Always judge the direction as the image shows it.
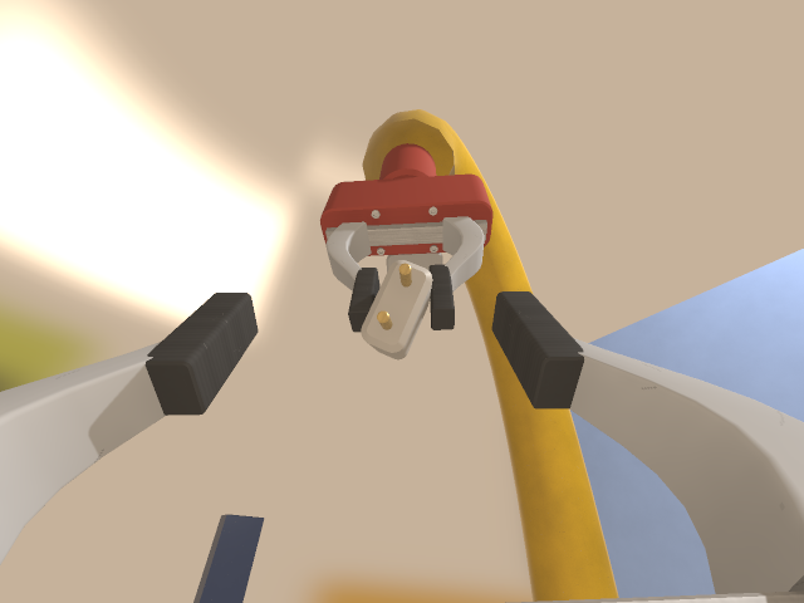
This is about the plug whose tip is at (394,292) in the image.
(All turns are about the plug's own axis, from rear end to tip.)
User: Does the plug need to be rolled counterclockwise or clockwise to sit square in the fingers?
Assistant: counterclockwise
